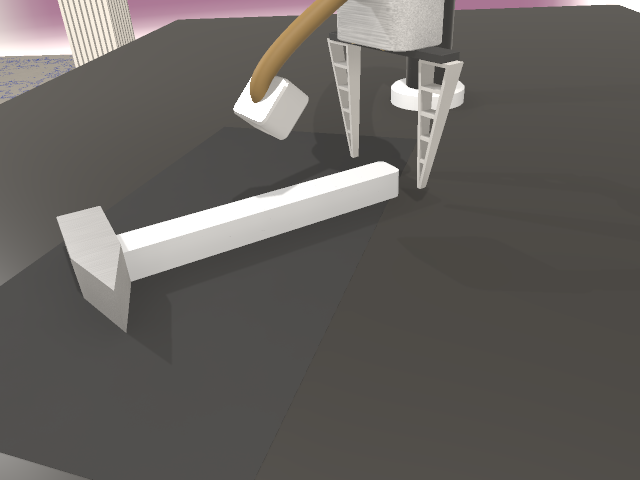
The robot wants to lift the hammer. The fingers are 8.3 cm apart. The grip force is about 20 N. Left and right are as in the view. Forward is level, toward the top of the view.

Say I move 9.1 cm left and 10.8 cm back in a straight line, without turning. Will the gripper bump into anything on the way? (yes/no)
yes
